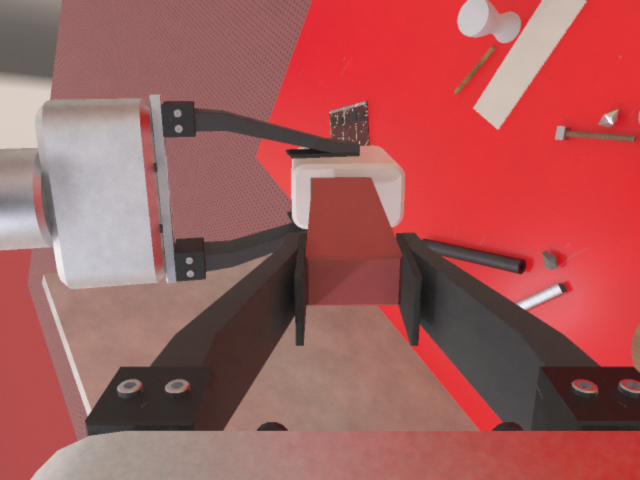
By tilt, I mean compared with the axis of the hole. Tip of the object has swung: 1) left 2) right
2
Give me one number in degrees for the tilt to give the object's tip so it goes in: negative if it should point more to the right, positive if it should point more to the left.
+3°
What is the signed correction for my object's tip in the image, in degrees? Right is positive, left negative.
-3°
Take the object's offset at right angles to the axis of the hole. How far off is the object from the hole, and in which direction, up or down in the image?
4 mm up
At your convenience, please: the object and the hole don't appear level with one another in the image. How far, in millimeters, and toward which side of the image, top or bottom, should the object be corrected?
Toward the bottom, 4 mm
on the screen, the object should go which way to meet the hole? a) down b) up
a
